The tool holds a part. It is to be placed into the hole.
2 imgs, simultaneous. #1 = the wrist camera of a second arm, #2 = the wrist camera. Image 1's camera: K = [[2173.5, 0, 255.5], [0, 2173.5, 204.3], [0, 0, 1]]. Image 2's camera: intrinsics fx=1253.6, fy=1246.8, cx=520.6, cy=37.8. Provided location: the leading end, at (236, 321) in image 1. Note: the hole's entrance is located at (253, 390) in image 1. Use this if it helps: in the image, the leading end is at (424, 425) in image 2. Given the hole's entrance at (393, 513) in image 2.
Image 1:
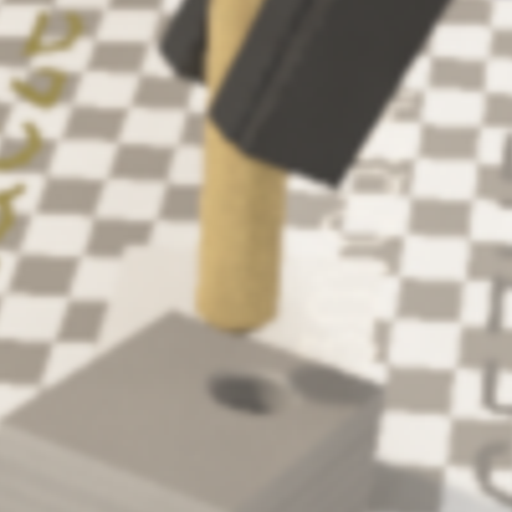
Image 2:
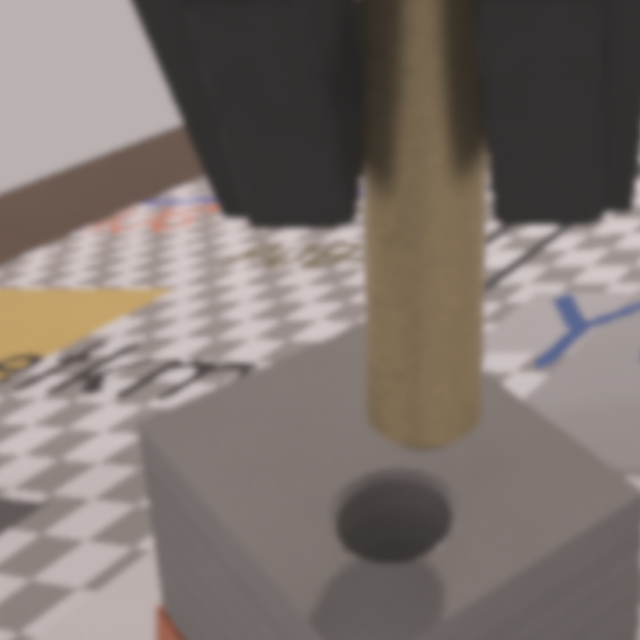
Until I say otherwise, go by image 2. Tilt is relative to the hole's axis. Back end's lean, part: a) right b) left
a

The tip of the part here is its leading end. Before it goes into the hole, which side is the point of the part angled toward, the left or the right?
It's angled toward the left.

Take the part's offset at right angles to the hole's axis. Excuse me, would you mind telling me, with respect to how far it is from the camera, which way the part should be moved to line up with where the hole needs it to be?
Nearer the camera

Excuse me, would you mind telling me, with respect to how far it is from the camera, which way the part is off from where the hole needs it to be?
Too far from the camera

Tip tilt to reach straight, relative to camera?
3° away from the camera.
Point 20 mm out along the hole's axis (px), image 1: (273, 238)
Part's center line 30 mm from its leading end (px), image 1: (251, 84)
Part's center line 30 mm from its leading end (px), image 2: (425, 108)
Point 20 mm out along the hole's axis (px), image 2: (384, 322)
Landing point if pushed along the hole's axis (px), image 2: (427, 497)
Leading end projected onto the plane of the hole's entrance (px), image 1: (229, 380)

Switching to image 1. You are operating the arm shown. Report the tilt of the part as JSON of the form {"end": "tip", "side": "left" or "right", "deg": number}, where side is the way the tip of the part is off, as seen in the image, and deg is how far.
{"end": "tip", "side": "right", "deg": 3}

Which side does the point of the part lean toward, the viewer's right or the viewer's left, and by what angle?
The viewer's right, 3°
